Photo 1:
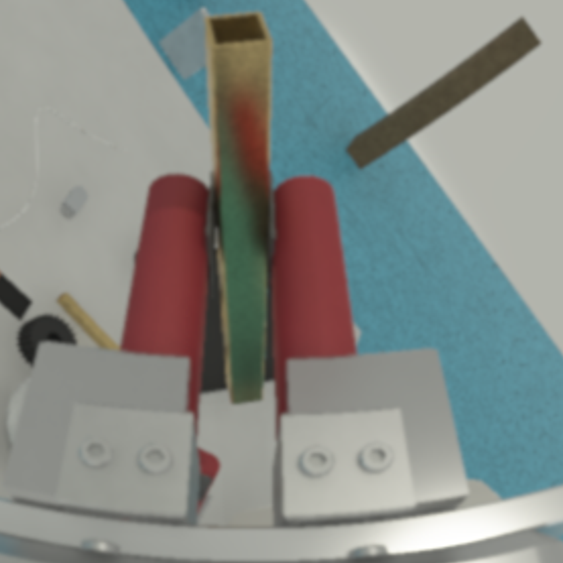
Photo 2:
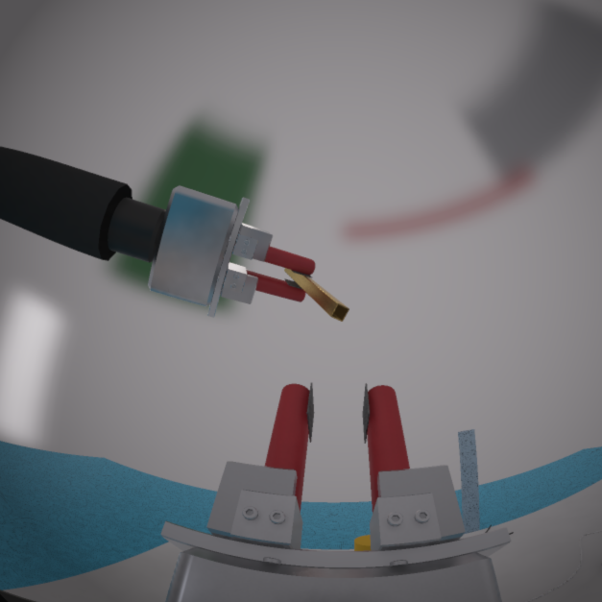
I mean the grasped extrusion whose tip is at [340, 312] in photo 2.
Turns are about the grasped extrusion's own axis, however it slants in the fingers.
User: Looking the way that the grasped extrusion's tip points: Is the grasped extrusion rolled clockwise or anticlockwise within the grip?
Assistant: anticlockwise
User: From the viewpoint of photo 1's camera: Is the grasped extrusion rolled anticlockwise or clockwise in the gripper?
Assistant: anticlockwise
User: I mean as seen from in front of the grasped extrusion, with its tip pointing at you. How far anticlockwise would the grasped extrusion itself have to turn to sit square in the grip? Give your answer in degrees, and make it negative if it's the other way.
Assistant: 10
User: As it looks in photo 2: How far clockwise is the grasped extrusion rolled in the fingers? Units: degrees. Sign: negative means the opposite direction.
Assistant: 10
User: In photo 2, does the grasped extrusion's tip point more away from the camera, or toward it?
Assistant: toward
